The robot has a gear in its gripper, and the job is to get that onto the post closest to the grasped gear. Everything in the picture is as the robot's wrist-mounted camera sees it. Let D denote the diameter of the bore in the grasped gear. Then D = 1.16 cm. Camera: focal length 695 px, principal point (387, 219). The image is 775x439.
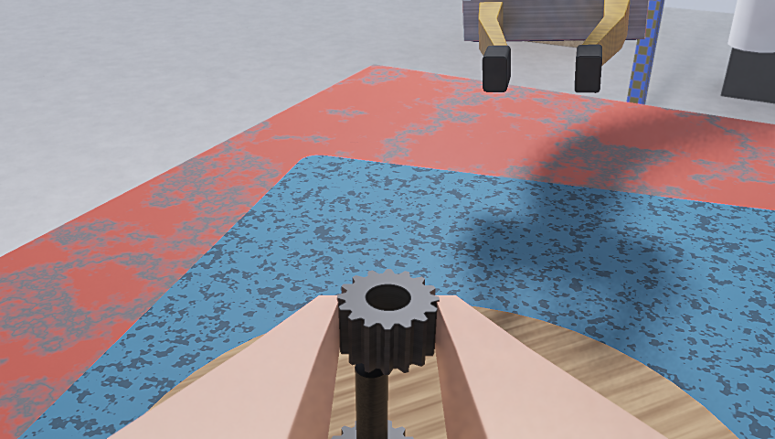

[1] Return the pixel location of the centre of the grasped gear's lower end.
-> (387, 341)

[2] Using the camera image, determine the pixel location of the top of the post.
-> (371, 366)

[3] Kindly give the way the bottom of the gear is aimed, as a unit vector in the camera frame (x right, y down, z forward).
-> [-0.01, 0.87, 0.49]

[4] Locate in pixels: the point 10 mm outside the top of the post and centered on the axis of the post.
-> (371, 336)

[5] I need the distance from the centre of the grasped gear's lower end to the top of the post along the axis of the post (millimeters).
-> 7.1 mm

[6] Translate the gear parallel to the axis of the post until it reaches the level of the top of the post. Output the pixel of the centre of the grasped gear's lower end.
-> (387, 362)

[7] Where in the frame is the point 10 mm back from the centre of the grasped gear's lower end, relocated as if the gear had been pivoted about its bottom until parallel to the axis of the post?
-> (387, 310)

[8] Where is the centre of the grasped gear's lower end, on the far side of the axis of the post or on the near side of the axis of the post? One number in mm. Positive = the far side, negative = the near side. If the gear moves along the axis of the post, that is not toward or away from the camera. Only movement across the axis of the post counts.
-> 1.6

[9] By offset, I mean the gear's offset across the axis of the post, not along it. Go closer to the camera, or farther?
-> Closer.

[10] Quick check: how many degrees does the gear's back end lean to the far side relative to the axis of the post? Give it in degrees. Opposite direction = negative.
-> -1
